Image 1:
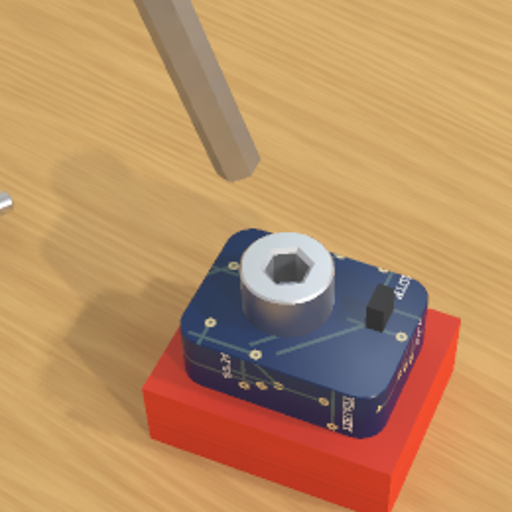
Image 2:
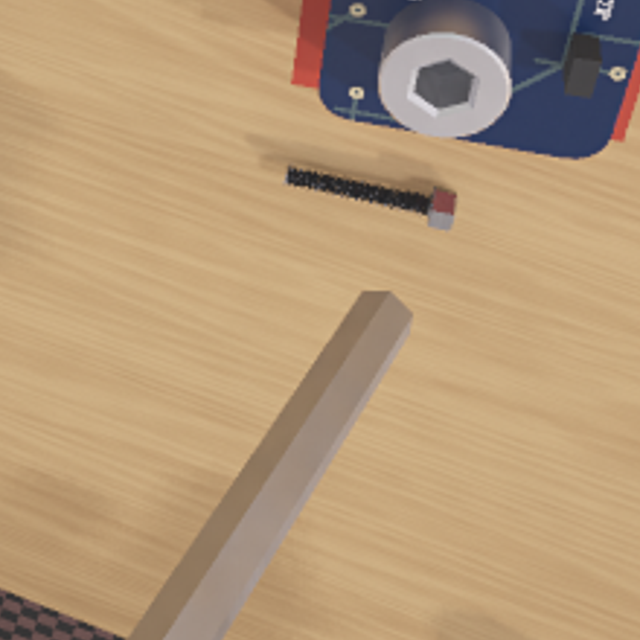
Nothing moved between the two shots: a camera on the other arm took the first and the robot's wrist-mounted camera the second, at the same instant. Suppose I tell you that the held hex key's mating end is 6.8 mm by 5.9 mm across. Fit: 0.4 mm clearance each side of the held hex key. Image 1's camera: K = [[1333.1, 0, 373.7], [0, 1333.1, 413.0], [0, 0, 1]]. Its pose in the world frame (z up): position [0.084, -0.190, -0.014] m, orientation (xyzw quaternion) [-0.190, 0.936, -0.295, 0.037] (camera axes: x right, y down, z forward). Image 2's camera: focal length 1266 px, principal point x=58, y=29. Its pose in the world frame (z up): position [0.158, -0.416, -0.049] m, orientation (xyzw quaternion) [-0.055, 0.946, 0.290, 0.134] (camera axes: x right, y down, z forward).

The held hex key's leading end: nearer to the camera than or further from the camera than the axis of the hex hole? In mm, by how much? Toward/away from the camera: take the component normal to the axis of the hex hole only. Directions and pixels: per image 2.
9.1 mm further
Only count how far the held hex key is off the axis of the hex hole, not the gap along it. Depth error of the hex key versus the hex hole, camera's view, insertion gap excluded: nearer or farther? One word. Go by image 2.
farther
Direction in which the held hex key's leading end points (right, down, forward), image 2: [0.58, -0.48, 0.66]
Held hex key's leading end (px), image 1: x=239, y=168
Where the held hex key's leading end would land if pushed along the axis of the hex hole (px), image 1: x=247, y=300
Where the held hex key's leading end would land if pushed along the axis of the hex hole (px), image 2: x=406, y=143
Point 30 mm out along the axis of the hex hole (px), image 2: x=430, y=251
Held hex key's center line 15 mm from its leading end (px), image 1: x=201, y=86
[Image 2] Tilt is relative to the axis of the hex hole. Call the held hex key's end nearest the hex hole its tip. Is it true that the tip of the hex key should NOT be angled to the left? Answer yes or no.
no
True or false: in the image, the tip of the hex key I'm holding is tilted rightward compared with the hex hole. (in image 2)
True
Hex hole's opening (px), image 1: x=286, y=265
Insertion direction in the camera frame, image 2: [0.29, -0.53, 0.80]
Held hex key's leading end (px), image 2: x=387, y=310
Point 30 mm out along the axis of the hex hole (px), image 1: x=284, y=133
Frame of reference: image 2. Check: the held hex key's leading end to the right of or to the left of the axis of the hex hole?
Left
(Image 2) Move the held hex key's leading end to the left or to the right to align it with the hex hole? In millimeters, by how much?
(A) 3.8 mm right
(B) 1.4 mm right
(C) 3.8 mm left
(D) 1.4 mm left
A
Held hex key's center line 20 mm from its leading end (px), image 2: x=305, y=437
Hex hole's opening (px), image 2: x=443, y=88
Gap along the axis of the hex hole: 30.2 mm
